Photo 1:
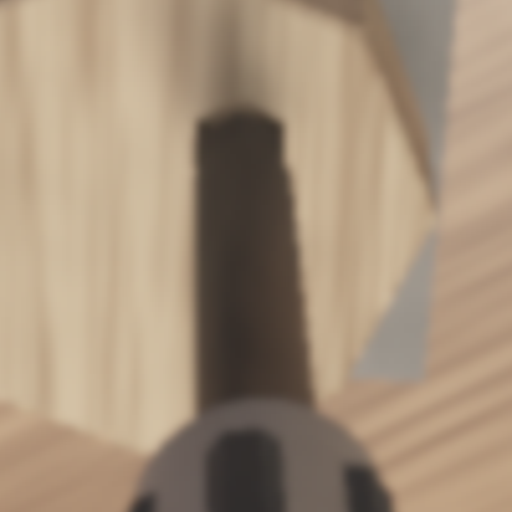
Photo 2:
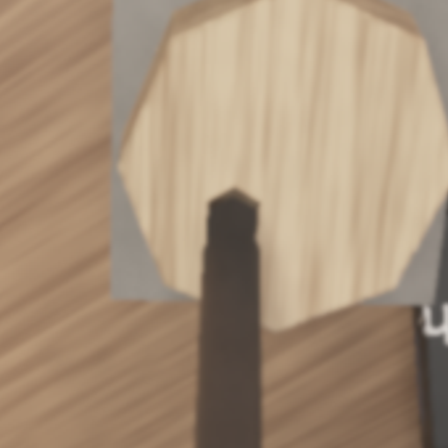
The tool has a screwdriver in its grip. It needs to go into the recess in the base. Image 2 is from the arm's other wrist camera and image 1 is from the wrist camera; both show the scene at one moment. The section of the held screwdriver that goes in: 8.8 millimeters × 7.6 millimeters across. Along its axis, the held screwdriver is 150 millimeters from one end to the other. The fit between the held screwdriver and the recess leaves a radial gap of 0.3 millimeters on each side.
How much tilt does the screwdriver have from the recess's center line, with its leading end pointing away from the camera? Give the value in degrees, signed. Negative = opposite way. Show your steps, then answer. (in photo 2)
Leading end at (231, 221)
50 mm back along its center line: (228, 414)
If it were straight, that would be at (237, 349)
The difference has a component of 67.0 px away from the camera
At about 7.28 px/mm, that's 67.0 / 7.28 = 9.2 mm
Its back end leans asin(9.2 / 50) = 11° that way, so its leading end points towards the camera
So: -11
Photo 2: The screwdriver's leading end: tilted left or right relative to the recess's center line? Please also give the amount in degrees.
right, 2 deg
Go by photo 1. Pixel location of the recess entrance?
(239, 146)
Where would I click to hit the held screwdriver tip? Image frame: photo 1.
(240, 155)
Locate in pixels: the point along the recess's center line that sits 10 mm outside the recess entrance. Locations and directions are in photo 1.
(238, 200)
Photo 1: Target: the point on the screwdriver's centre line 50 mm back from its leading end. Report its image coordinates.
(251, 351)
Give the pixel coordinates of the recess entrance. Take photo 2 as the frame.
(232, 217)
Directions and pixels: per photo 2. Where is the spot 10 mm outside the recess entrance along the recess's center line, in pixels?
(233, 239)
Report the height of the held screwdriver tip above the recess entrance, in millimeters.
1.8 mm
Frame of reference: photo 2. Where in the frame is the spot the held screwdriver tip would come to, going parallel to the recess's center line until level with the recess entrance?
(231, 217)
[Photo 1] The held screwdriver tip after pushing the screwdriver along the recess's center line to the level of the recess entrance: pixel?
(241, 146)
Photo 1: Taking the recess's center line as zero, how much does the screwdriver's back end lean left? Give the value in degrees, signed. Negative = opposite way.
-1
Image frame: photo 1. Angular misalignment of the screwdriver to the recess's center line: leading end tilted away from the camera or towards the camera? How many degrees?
away, 11 deg
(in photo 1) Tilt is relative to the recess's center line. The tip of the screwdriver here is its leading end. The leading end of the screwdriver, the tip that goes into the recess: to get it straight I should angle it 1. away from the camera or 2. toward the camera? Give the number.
2
